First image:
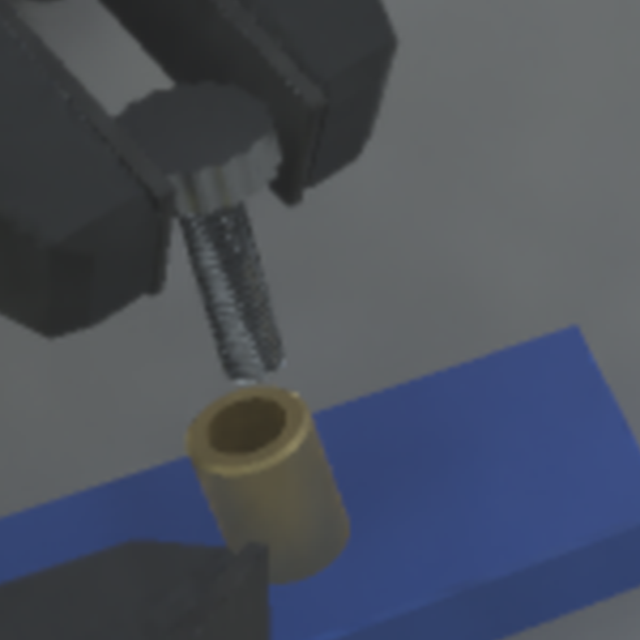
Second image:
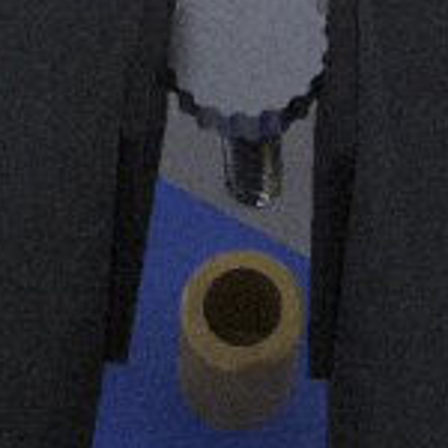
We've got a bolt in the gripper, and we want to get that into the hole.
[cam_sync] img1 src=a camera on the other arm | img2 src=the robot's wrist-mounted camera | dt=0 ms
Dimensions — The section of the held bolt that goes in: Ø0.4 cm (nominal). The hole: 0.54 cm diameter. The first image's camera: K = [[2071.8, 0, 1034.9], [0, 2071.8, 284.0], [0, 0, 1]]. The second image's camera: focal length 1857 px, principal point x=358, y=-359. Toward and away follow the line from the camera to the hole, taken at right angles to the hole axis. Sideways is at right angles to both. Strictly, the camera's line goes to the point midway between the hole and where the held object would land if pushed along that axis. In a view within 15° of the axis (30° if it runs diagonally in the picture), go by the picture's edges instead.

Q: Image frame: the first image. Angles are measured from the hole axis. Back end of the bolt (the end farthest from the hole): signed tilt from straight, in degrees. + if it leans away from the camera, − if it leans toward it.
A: 2°
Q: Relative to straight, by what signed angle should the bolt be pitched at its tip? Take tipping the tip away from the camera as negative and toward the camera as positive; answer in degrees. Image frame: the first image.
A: -2°
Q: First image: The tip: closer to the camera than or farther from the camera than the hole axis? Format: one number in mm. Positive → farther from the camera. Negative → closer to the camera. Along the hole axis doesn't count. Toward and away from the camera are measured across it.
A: -4.4
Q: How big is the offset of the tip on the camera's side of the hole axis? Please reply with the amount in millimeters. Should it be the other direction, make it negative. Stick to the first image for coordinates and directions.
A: 4.4
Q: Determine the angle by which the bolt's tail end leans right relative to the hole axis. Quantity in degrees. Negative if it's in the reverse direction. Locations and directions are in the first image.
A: 4
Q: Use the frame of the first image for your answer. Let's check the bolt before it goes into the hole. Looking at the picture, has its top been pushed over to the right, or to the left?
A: Right
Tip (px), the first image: x=254, y=364
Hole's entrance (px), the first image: x=246, y=425
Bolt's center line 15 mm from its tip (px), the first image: x=202, y=181
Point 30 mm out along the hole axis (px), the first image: x=110, y=81
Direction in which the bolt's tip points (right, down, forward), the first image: [-0.03, 0.76, 0.64]
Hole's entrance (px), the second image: x=242, y=306
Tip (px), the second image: x=254, y=182
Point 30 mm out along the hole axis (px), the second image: x=263, y=103
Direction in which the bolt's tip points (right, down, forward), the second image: [-0.02, 0.65, 0.76]
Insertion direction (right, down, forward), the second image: [-0.09, 0.65, 0.76]
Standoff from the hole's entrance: 9.1 mm
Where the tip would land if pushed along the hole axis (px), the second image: x=248, y=238
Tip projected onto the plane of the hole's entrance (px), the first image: x=289, y=457
